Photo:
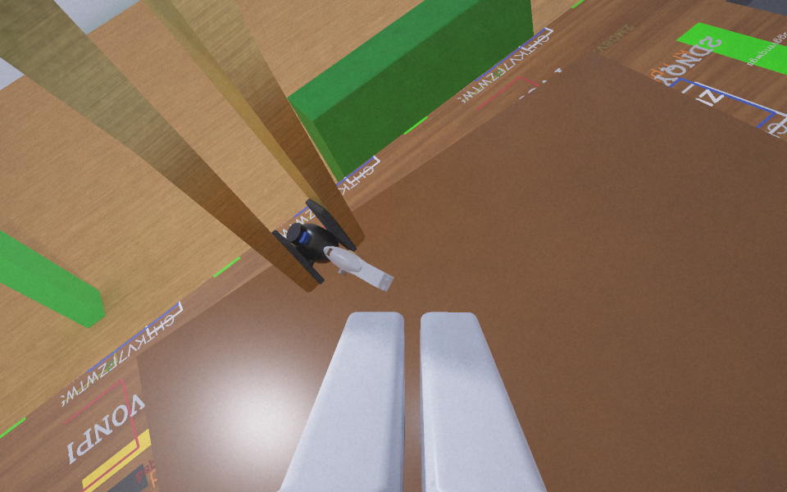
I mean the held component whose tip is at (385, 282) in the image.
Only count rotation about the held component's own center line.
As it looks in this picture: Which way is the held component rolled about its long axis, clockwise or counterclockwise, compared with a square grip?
counterclockwise
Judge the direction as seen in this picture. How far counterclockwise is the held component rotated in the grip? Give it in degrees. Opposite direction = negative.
18
